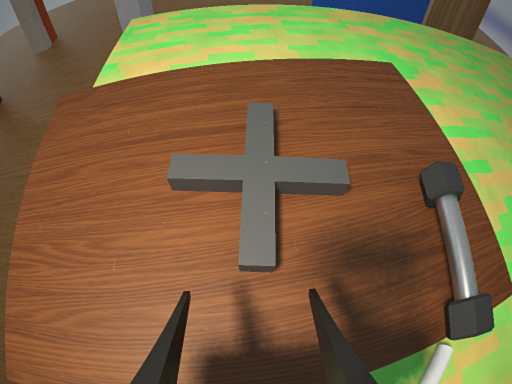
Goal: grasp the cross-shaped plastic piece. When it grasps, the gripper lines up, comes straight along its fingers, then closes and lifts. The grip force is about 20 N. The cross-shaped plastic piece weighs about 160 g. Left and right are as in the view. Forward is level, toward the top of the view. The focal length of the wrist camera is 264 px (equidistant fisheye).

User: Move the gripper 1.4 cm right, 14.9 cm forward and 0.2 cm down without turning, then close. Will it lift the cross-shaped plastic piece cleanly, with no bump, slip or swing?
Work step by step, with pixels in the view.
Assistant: Open fingertips: [232, 95] and [306, 96]
Their height above the table: 7.5 cm
Way in: clear.
Between the pads: nothing. They close 6.8 cm to the side of it.
Answer: No
